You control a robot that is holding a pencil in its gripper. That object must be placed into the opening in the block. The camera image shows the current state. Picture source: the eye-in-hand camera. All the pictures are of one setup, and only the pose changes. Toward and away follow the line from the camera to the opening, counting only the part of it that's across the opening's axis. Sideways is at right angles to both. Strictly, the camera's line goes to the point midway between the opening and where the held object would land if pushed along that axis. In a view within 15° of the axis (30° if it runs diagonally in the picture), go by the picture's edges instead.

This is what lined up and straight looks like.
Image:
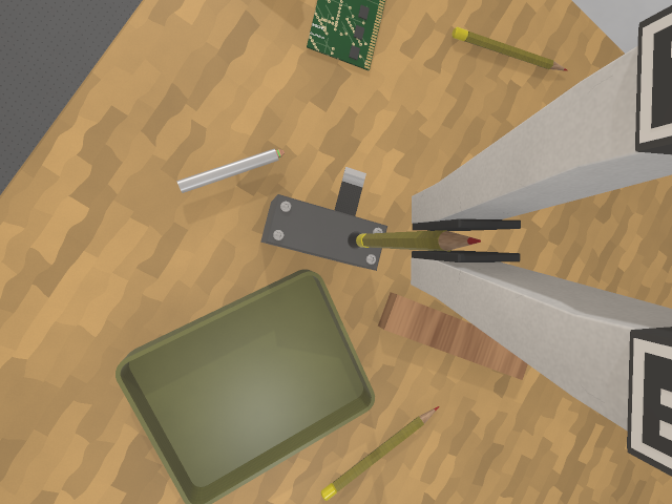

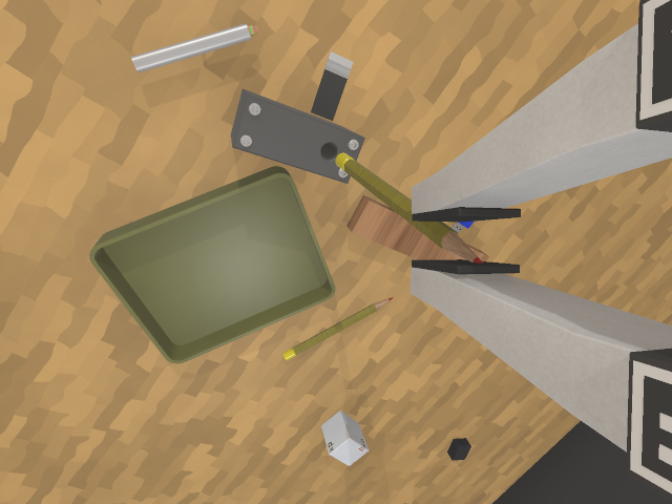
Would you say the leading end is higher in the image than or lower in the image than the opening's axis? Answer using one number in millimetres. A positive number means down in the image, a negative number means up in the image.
0.5
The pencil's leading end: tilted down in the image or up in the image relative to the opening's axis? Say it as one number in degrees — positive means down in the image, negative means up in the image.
-6
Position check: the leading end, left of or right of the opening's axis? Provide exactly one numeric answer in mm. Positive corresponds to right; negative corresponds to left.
1.6
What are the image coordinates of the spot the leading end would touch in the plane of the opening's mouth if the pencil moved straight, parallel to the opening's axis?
(332, 152)

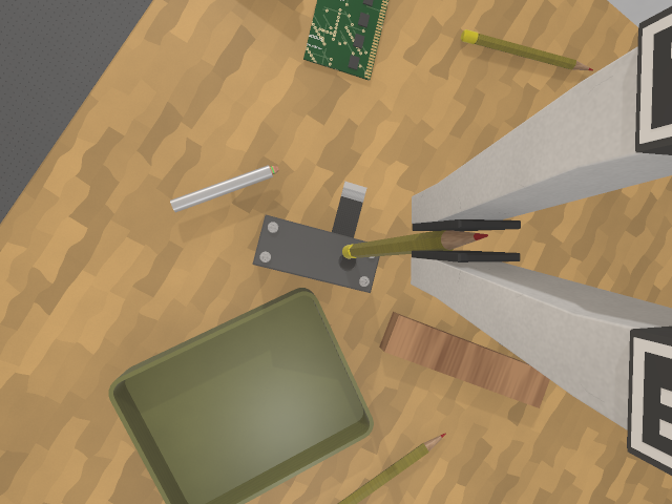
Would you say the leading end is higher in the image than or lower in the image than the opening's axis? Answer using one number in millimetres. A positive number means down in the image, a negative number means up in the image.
-5.4
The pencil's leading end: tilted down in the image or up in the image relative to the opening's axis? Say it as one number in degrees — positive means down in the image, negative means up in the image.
4
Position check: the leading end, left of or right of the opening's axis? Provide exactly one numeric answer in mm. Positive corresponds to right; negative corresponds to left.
-0.5
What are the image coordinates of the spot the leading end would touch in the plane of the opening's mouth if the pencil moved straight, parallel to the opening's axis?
(347, 251)

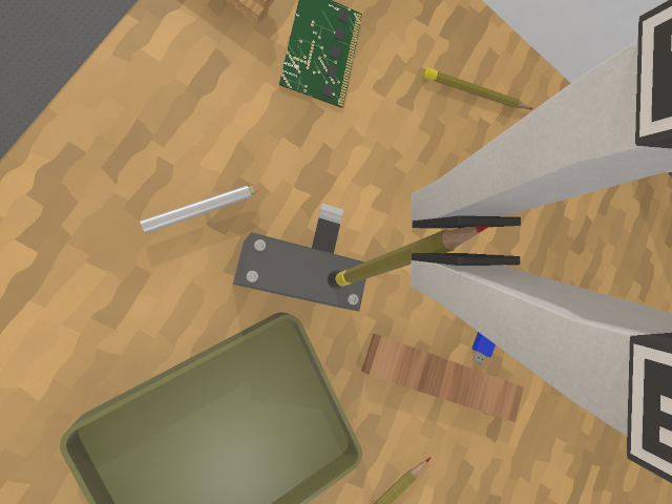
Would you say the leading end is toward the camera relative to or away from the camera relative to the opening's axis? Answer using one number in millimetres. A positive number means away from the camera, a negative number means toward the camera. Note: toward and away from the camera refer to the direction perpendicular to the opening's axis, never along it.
1.7
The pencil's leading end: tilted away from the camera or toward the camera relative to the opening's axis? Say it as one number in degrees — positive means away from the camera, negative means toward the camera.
-5
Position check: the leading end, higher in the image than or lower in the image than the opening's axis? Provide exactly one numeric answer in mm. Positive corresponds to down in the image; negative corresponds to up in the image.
-0.1
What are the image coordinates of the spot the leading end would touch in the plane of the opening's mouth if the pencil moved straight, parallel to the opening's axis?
(339, 279)

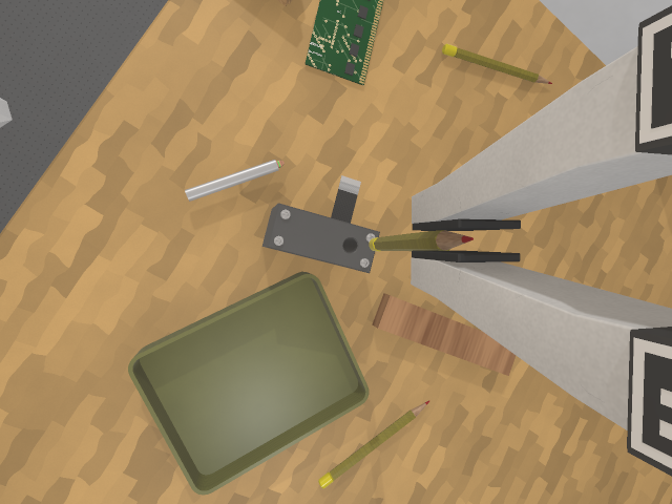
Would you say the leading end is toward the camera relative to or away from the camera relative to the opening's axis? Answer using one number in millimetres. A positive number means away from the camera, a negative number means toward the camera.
5.3
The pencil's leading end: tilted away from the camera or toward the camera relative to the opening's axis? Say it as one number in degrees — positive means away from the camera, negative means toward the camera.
5
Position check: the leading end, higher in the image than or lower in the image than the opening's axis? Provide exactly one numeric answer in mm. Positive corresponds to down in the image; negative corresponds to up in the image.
-1.2
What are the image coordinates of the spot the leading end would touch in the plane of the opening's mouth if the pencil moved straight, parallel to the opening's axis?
(358, 244)

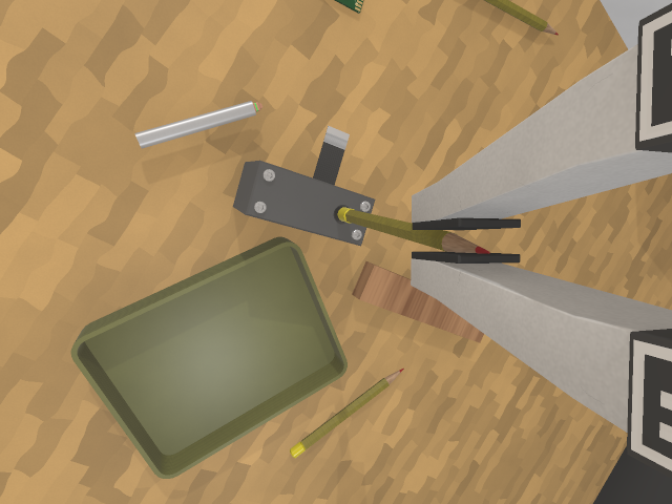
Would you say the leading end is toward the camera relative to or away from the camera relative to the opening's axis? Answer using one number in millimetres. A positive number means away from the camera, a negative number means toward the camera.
-0.2
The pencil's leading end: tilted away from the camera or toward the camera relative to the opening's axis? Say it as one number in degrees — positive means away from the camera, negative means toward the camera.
0
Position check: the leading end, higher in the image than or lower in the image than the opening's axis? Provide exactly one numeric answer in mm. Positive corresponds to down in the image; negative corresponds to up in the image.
-0.3
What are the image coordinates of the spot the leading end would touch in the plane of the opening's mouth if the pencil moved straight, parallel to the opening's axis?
(342, 213)

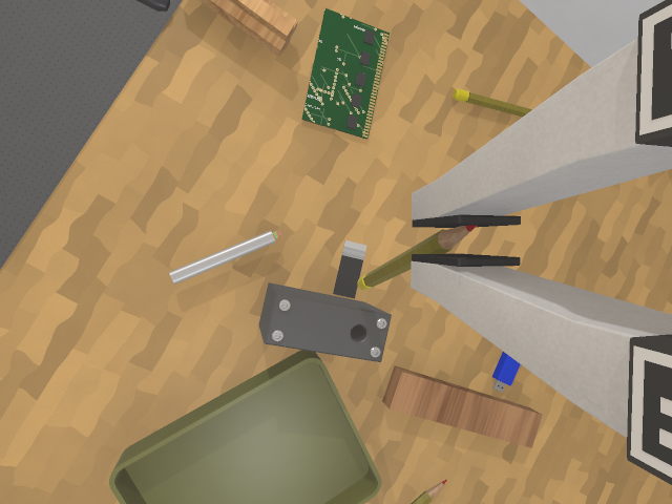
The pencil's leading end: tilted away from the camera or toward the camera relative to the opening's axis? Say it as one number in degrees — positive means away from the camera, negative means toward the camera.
8
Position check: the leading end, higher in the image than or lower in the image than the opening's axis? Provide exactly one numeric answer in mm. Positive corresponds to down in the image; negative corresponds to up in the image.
-24.3
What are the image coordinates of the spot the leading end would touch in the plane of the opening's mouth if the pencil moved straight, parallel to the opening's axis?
(362, 283)

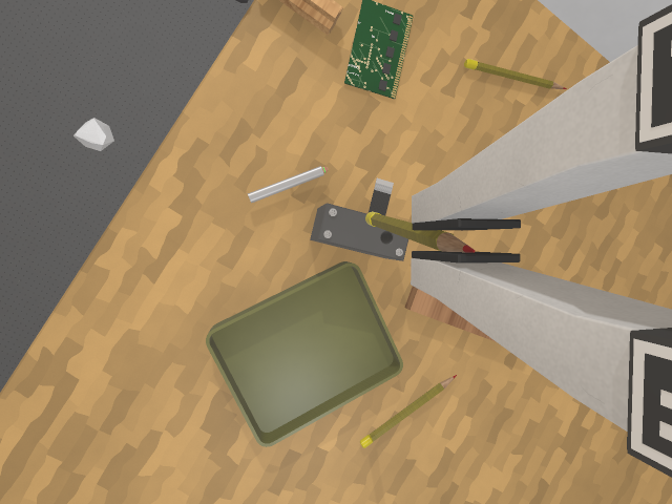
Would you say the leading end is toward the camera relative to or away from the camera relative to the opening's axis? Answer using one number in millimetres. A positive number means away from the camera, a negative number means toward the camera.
-29.6
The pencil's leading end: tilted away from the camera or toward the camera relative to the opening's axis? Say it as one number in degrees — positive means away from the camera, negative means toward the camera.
1
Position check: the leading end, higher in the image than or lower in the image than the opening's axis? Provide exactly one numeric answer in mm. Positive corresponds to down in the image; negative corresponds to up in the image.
-12.6
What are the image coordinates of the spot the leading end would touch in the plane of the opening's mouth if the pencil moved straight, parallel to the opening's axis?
(345, 223)
